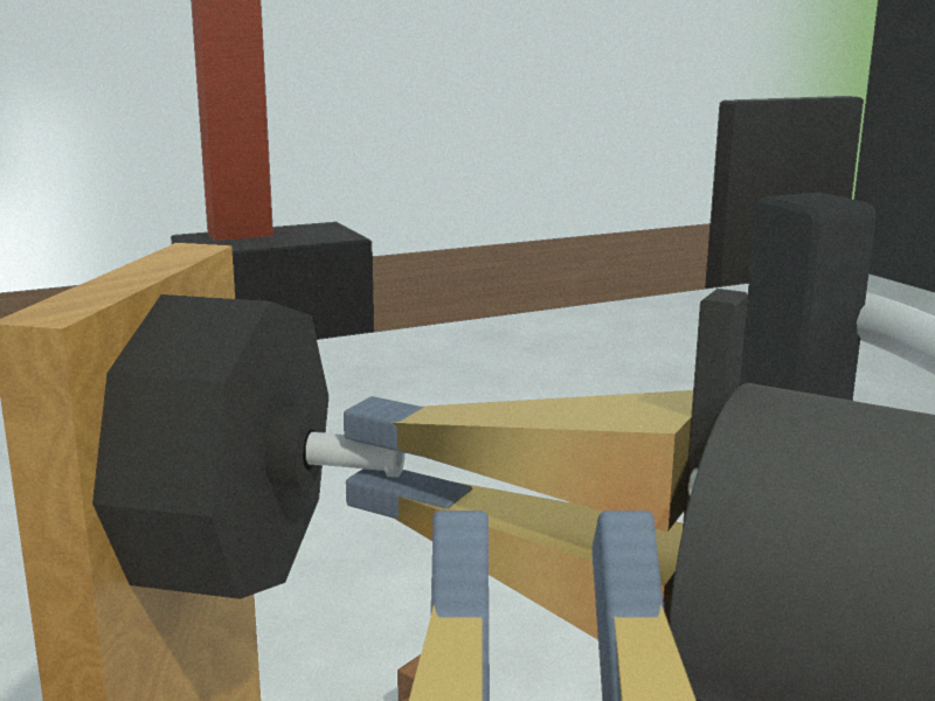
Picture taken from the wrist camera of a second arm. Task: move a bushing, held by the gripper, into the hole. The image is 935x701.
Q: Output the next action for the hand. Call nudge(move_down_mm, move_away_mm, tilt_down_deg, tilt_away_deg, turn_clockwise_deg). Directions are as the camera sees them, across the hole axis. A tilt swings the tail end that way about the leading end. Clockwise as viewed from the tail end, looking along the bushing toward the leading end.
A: nudge(0.4, -0.2, 1, 0, 0)

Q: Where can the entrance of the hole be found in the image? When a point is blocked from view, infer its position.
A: [310, 449]

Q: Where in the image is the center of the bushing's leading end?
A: [311, 448]

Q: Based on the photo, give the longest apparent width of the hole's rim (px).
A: 42

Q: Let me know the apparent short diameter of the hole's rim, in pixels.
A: 14

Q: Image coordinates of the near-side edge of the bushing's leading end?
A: [306, 447]

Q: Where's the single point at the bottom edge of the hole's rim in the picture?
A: [308, 470]

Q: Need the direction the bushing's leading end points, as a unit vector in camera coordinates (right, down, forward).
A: [-0.98, -0.06, 0.19]

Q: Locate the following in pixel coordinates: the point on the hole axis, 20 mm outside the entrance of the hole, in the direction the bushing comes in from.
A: [399, 458]

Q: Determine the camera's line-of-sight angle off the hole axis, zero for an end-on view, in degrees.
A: 70

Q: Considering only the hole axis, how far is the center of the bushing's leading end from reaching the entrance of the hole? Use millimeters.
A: 0 mm

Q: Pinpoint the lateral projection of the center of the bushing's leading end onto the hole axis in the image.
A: [311, 449]

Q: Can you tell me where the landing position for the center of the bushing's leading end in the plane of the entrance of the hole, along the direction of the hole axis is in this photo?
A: [310, 448]

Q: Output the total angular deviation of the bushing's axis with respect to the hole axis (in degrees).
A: 1
